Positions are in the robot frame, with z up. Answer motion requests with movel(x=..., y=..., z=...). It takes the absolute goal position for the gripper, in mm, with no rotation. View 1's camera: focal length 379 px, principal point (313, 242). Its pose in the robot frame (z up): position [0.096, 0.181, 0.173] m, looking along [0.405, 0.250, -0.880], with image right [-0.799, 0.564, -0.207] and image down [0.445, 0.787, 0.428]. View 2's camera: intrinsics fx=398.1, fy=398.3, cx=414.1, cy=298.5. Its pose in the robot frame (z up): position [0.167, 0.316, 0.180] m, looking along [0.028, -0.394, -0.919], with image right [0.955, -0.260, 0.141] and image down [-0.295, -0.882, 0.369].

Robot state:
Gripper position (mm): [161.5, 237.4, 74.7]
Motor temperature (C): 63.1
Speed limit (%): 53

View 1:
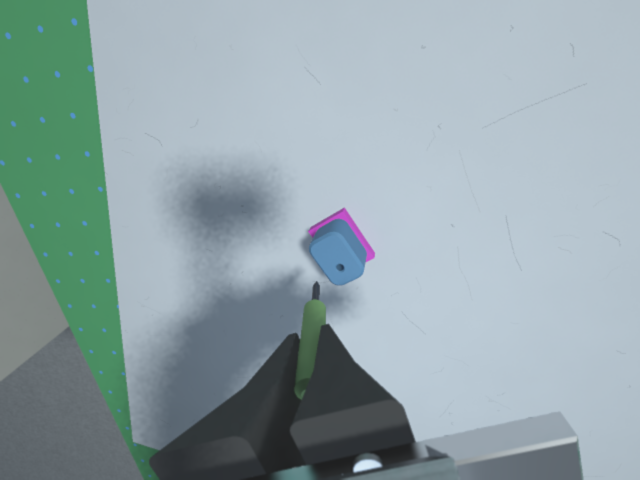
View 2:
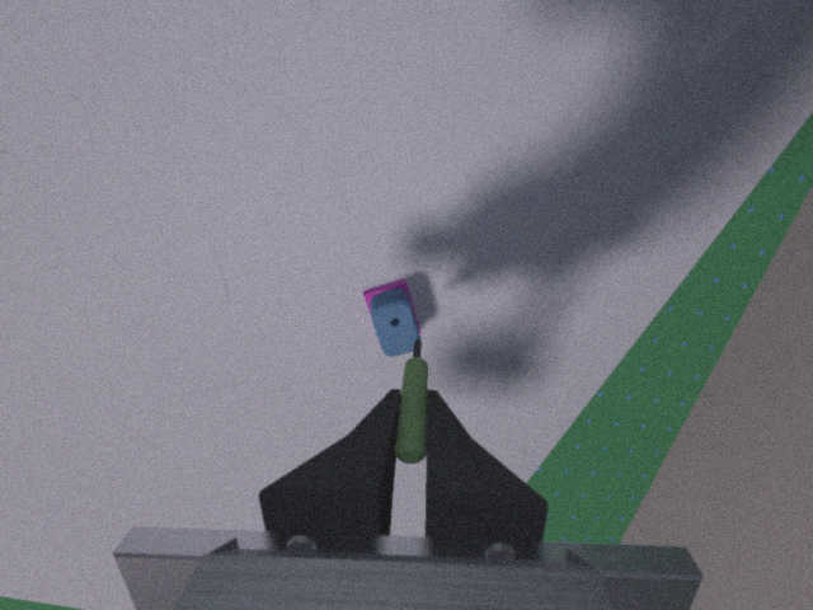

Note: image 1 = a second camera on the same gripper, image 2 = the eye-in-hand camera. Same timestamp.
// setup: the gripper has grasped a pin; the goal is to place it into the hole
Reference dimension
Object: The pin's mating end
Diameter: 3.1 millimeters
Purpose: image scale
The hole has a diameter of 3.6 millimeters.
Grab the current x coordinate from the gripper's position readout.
161.5 mm
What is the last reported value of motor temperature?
63.1 C
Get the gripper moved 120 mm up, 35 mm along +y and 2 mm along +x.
movel(x=163.5, y=272.4, z=194.7)
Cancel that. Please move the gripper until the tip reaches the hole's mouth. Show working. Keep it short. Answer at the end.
Now at [161.5, 237.4, 74.7]
Move by [-7.4, 4.1, -12.0]
x: 161.5 - 7.4 = 154.1
y: 237.4 + 4.1 = 241.5
z: 74.7 - 12.0 = 62.7
=> movel(x=154.1, y=241.5, z=62.7)
